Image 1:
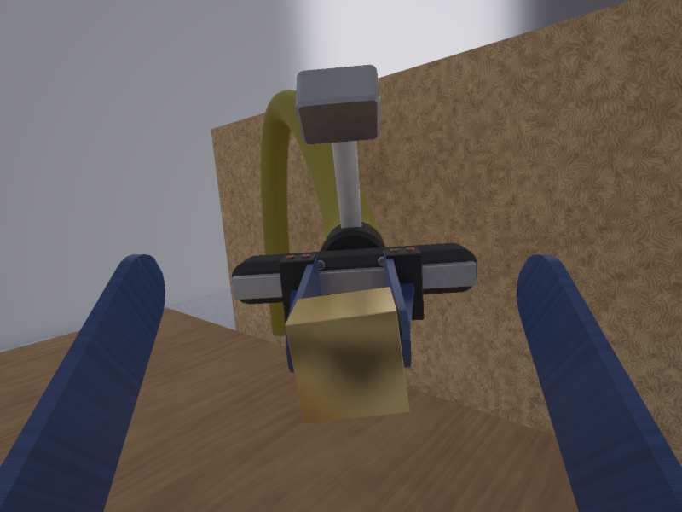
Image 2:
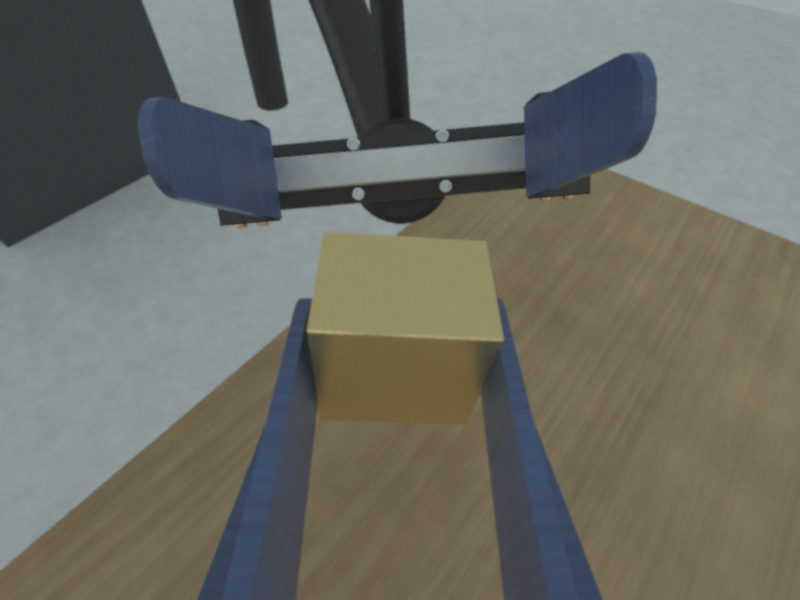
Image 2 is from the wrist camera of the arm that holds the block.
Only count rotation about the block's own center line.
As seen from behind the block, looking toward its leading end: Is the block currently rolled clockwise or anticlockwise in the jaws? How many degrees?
4° clockwise

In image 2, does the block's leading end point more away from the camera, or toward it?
Away
